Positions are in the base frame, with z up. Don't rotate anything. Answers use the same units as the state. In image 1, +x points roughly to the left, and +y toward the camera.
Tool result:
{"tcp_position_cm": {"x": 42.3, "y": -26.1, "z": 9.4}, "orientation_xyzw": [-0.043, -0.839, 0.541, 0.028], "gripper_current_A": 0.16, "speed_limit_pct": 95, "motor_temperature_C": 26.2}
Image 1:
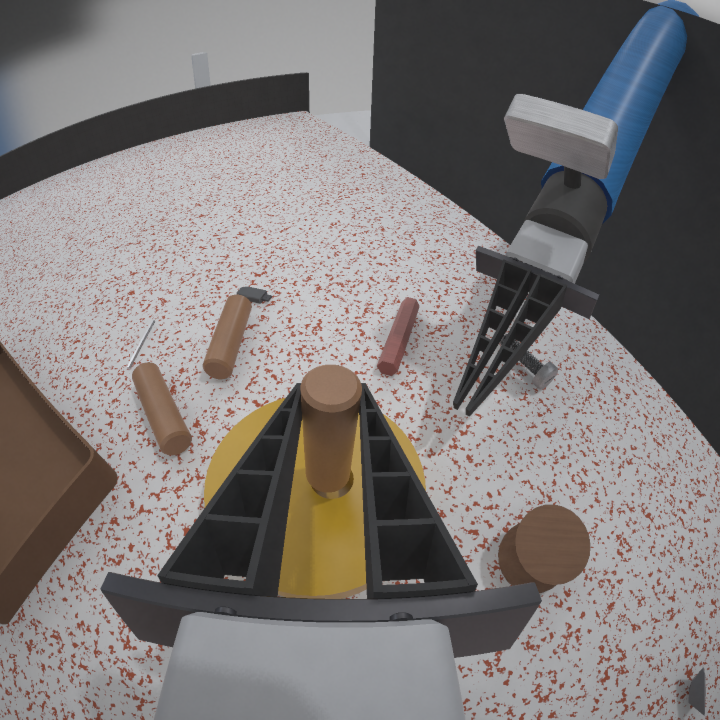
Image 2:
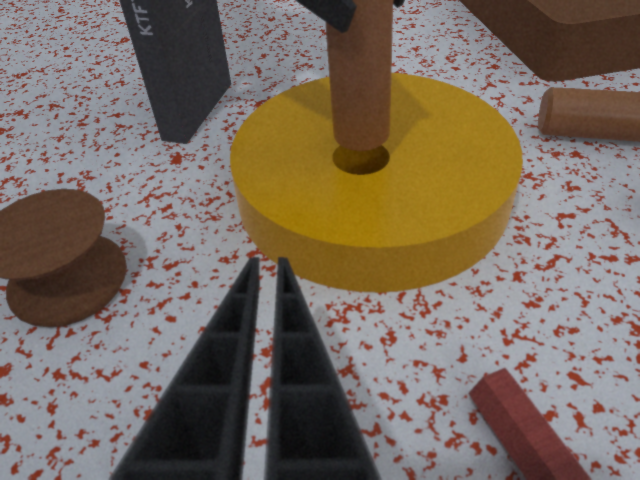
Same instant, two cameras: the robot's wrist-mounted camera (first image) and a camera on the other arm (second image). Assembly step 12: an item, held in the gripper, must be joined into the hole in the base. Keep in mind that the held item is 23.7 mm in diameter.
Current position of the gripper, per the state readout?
{"x": 42.3, "y": -26.1, "z": 9.4}
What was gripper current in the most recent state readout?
0.16 A
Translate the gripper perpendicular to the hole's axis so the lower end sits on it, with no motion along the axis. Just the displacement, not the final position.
{"x": -0.2, "y": -0.1, "z": 0.0}
